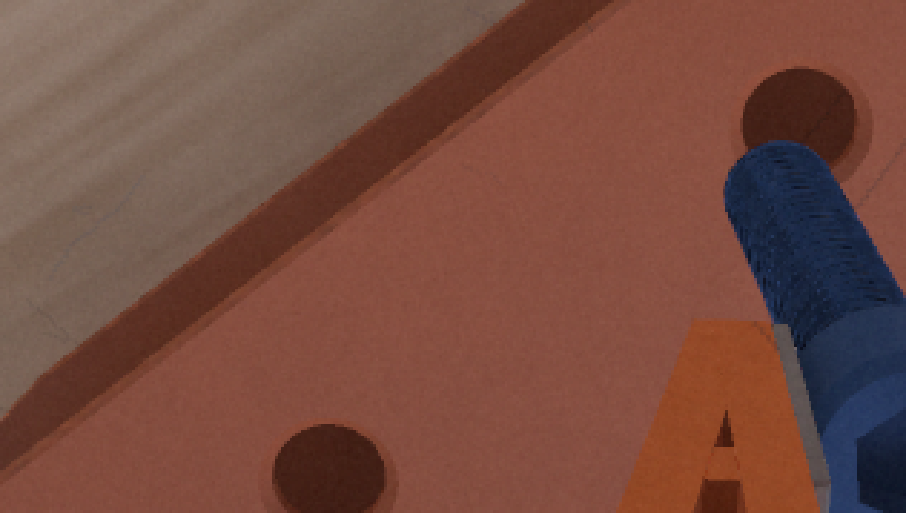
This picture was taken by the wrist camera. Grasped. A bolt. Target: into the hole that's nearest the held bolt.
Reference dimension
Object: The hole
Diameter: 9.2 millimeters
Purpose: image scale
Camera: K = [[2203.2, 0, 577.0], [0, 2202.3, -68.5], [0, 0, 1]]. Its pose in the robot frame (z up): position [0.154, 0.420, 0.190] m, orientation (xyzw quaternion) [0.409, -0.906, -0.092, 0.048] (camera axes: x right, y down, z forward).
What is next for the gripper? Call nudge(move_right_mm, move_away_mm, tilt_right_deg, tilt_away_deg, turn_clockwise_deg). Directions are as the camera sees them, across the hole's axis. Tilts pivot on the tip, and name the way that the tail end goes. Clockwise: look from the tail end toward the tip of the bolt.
nudge(3.1, 2.0, -4, -4, 0)
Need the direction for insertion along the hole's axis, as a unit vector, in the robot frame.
[0.00, 0.00, -1.00]
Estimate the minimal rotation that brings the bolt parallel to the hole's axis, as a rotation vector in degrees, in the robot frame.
[-2, 5, 0]
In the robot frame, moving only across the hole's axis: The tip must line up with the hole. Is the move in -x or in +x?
-x
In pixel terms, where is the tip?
[778, 192]
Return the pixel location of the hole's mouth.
[801, 127]
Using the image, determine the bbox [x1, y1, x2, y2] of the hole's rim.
[742, 71, 860, 184]
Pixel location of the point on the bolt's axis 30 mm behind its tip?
[874, 382]
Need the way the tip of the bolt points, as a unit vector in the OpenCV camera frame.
[-0.09, -0.24, 0.97]
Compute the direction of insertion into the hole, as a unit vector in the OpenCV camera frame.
[-0.01, -0.21, 0.98]
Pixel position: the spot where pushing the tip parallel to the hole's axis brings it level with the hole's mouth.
[754, 117]
